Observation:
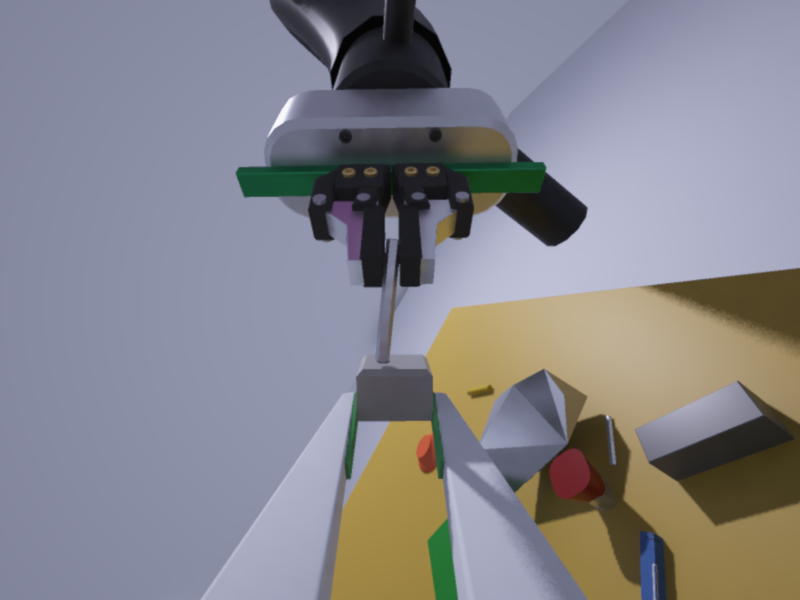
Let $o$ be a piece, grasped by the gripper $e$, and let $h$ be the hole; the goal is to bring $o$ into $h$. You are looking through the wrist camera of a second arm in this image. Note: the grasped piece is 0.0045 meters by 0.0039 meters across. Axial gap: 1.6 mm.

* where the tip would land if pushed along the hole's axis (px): (382, 365)
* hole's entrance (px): (383, 361)
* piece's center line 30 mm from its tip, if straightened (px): (381, 266)
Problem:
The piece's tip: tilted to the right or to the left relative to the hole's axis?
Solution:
left
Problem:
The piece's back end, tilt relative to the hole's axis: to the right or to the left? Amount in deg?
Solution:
right, 6°
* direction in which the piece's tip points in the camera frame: [-0.10, 0.98, 0.15]
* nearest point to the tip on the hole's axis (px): (383, 356)
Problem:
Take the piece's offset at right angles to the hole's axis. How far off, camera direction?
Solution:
5 mm too close to the camera.
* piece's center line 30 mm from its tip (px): (391, 266)
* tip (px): (382, 360)
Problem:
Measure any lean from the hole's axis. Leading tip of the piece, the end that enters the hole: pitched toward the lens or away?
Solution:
Away
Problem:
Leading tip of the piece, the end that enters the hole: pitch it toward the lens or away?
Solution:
Toward the lens
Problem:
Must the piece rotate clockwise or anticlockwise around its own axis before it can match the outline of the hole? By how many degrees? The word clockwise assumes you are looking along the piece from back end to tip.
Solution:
Can't tell exactly from this view: probably between 26° clockwise and 7° anticlockwise. I'd look again from closer, or from another side.
